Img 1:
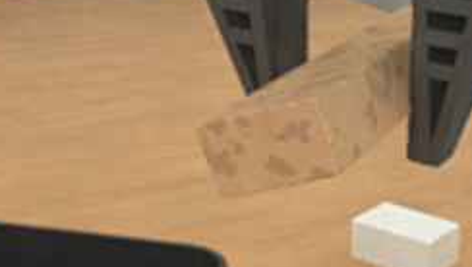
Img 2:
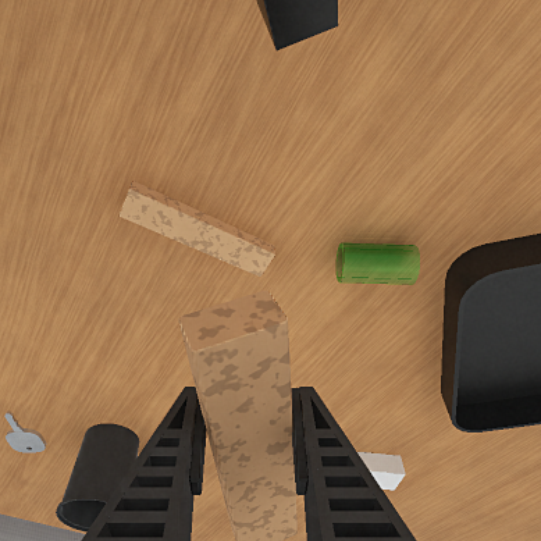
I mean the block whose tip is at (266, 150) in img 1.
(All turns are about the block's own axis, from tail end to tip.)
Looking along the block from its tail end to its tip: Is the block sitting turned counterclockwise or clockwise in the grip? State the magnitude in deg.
21° clockwise
